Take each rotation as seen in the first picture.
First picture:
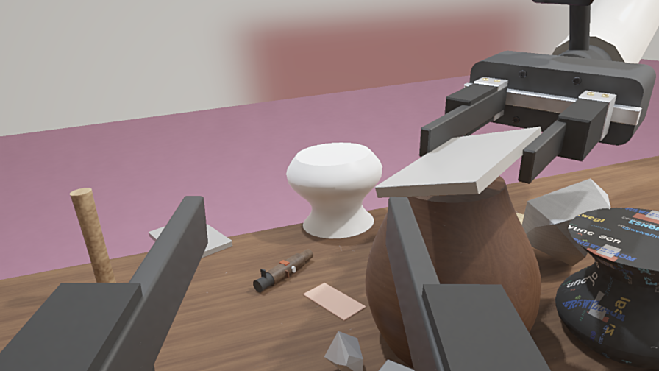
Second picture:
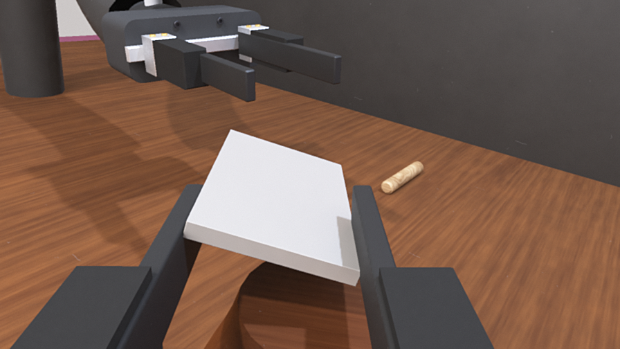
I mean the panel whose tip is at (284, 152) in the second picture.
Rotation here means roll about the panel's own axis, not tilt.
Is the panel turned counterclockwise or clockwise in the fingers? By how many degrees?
19° counterclockwise
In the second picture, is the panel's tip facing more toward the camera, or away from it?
away
